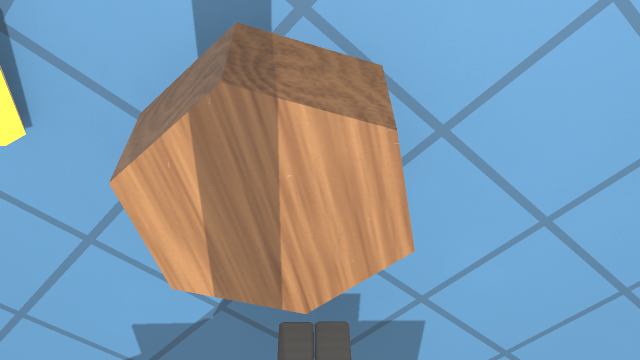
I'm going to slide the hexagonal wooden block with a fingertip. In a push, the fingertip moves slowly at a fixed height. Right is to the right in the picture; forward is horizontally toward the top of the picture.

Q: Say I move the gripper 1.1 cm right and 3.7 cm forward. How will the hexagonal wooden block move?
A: It slides, and turns counterclockwise by about 25° (seen from above).
